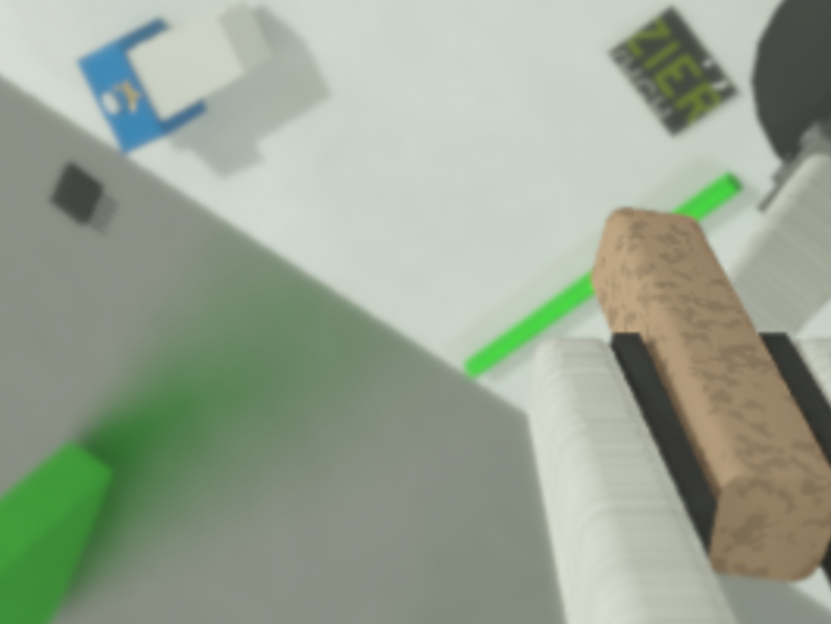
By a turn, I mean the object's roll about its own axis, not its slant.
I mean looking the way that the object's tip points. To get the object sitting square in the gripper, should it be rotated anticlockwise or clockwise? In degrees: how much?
Anticlockwise, 8 degrees
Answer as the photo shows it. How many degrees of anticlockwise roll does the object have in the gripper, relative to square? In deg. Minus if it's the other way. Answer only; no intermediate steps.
-8
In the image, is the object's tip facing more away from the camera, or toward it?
Away
